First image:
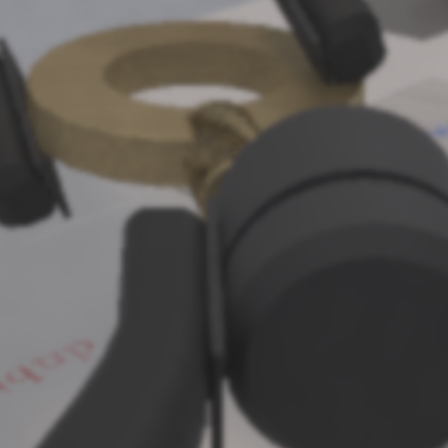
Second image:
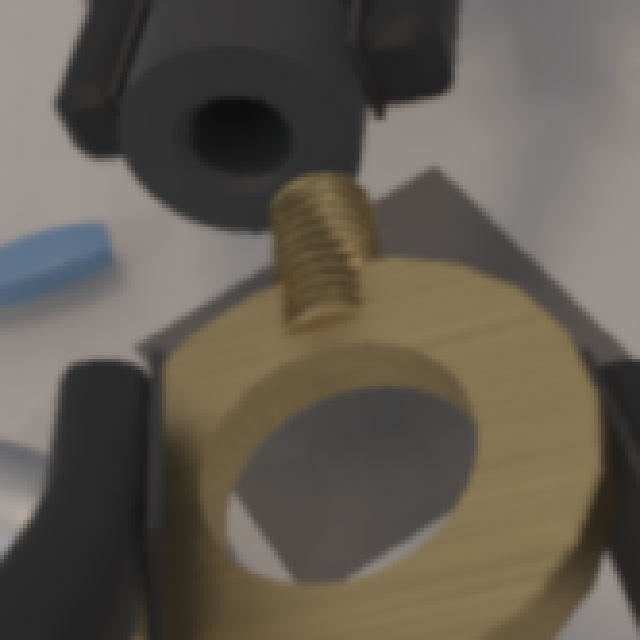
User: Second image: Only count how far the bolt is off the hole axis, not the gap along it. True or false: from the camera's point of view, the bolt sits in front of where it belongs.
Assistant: True
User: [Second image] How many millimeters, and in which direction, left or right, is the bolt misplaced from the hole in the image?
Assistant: 8.9 mm, right
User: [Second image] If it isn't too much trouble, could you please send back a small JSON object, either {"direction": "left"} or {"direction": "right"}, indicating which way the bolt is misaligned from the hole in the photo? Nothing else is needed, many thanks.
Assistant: {"direction": "right"}
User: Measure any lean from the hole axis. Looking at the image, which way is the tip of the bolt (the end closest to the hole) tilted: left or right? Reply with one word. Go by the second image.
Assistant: left
